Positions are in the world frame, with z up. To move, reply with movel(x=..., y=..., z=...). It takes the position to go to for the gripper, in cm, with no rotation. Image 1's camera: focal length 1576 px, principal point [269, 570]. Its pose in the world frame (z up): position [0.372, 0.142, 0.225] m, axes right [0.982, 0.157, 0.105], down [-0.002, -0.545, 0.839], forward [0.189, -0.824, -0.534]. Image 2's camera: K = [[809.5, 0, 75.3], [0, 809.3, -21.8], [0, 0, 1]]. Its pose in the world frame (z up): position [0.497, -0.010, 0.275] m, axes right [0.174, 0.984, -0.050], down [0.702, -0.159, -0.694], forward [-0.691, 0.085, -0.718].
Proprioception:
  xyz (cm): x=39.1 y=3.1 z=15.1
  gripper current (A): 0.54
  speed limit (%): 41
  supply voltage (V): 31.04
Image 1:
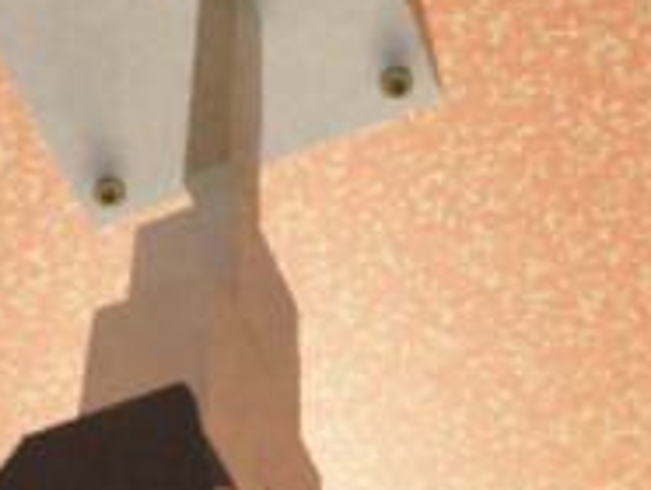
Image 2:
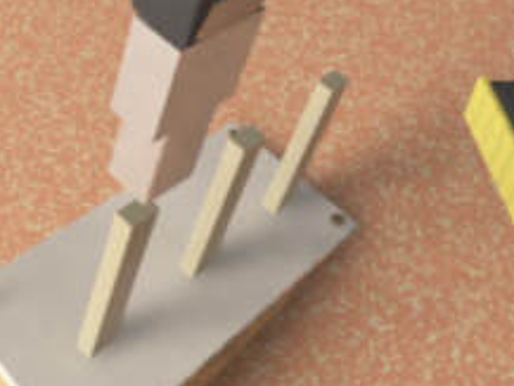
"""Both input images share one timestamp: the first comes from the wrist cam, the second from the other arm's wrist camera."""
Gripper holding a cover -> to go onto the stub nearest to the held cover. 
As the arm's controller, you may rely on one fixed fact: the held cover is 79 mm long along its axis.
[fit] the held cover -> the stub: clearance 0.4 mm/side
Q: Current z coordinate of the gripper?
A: 15.1 cm
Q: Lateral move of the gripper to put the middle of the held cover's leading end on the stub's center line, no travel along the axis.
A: movel(x=39.1, y=3.1, z=15.1)
